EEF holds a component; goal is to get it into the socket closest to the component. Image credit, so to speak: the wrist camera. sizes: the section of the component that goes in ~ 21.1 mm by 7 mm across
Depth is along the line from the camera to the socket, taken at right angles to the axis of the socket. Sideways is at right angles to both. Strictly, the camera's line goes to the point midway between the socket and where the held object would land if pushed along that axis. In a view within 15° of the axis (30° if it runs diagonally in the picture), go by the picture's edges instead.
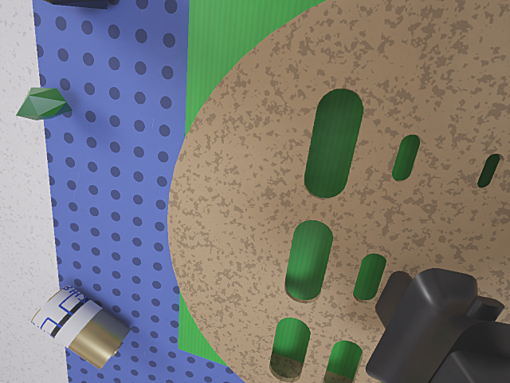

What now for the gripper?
Swing the component's rear end 13 deg to the left and 9 deg toward the viewer, pivoting on its tip. Roll it 7 deg anticlockwise, as seen from its rear end. Move the component 6 mm to the left and 4 mm toward the viewer. Then push it straight in.
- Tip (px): (390, 292)
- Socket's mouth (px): (369, 279)
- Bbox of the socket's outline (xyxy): [353, 253, 387, 303]
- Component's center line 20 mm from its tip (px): (423, 339)
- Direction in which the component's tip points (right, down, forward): [-0.01, -0.35, 0.94]
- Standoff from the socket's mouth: 5 mm
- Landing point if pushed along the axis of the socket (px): (388, 284)
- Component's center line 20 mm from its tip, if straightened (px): (405, 334)
